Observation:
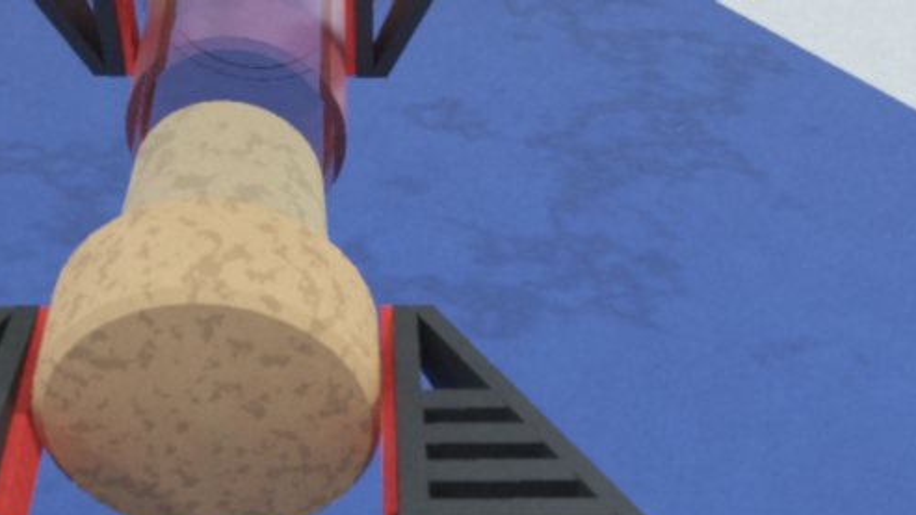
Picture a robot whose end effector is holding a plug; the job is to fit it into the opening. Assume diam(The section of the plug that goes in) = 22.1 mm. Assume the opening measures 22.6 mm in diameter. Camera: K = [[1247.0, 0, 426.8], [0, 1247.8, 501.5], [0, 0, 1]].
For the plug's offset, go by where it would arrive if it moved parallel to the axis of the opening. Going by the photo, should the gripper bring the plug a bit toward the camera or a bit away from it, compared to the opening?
A bit away from the camera, 2 mm.
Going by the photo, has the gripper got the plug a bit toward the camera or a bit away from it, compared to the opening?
A bit toward the camera, 2 mm.
